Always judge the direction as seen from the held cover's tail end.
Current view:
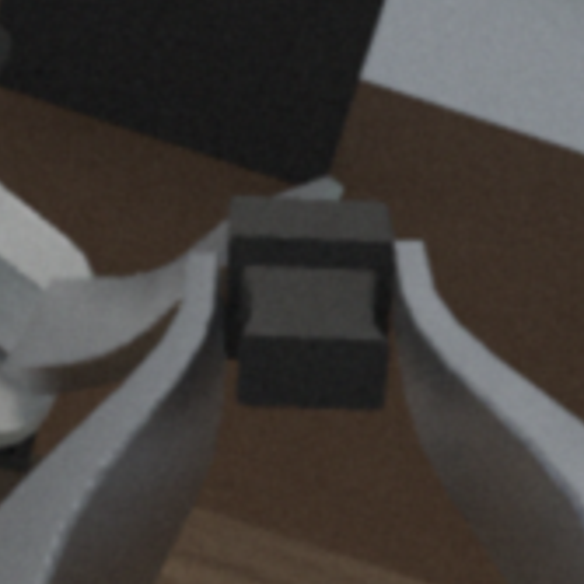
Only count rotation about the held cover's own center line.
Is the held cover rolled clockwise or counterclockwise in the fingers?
Clockwise

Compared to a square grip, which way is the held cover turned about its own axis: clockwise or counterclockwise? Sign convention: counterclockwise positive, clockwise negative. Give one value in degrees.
-6
